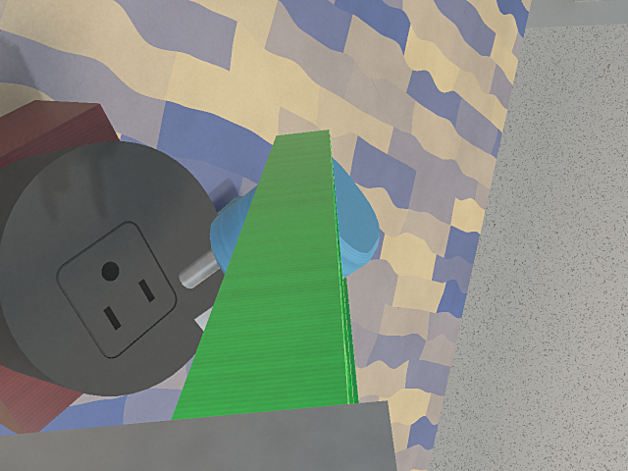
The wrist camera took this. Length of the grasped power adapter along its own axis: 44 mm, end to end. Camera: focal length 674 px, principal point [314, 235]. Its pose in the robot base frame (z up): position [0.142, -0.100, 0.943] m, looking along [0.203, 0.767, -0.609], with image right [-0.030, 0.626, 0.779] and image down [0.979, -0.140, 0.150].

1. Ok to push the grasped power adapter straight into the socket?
No. Swing the grasped power adapter's rear end 32 degrees down in the image and 8 degrees toward the camera, pivoting on its tip. Twist it 5 degrees counterclockwise, as seen from its rear end. Shift the grasped power adapter 0.8 mm up in the image. Then push it straight in.
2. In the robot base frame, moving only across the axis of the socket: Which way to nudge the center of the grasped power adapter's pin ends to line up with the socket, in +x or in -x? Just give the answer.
-x
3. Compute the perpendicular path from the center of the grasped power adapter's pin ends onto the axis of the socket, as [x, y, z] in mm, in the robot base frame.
[-0.7, 0.4, -0.1]
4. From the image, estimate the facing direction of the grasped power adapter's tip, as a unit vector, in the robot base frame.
[0.61, -0.21, -0.76]
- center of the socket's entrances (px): [120, 289]
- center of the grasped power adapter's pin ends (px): [201, 300]
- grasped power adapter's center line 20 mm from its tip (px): [261, 257]
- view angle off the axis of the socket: 31 degrees
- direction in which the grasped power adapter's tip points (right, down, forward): [-0.74, 0.52, 0.43]
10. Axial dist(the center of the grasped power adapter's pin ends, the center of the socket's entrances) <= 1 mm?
no
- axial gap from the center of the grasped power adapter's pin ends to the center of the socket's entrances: 36.6 mm
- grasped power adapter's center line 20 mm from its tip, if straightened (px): [257, 305]
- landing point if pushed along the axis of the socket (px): [119, 291]
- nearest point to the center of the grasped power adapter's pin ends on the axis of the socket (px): [202, 296]
